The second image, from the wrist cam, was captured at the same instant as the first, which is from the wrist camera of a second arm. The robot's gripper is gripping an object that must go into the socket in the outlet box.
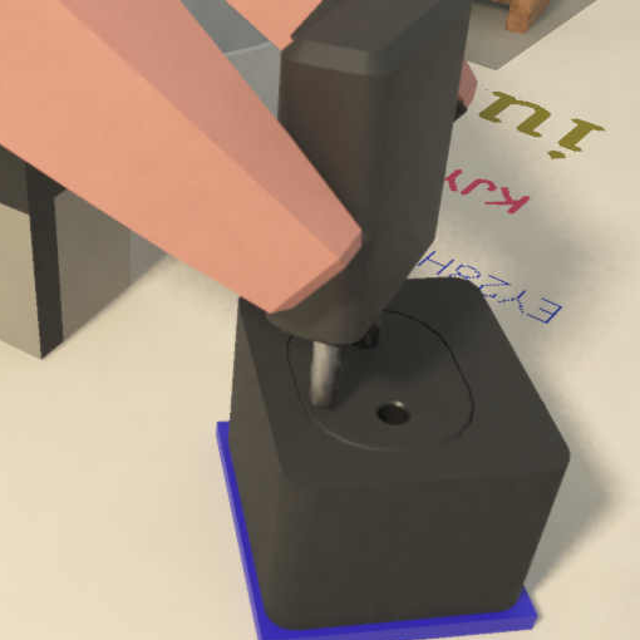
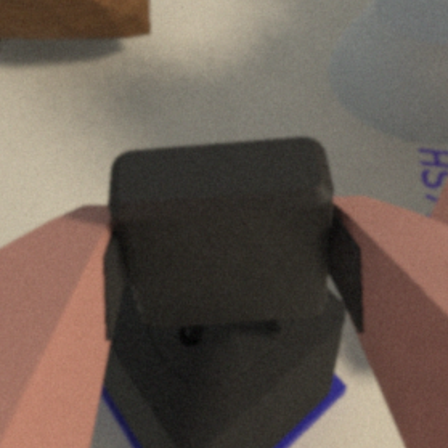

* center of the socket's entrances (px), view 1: [377, 373]
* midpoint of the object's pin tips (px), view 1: [344, 370]
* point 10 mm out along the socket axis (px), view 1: [386, 327]
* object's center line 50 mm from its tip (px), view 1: [376, 83]
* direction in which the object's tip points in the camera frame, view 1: [-0.01, 0.82, 0.57]
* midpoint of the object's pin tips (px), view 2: [235, 327]
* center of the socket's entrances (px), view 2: [221, 310]
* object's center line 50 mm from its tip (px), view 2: [221, 204]
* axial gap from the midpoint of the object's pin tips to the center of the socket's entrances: 1.0 mm
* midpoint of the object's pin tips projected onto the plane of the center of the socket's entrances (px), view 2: [235, 330]
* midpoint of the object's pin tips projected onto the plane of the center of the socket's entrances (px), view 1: [343, 374]

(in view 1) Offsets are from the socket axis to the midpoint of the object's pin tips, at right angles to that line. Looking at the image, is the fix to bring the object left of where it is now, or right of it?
The fix is to bring it right.

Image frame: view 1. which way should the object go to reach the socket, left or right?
right

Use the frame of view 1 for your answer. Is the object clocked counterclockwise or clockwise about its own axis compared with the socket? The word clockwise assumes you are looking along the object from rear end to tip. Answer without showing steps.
clockwise

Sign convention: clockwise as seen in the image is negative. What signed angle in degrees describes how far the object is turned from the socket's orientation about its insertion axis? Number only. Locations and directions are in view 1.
-36

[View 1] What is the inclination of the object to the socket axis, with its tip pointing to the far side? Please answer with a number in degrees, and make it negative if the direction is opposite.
-5

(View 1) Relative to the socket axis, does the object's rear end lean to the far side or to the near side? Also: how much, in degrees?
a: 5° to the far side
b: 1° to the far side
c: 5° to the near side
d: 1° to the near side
a

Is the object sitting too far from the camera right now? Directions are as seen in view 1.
No

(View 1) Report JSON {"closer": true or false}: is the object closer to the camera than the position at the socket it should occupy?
{"closer": true}
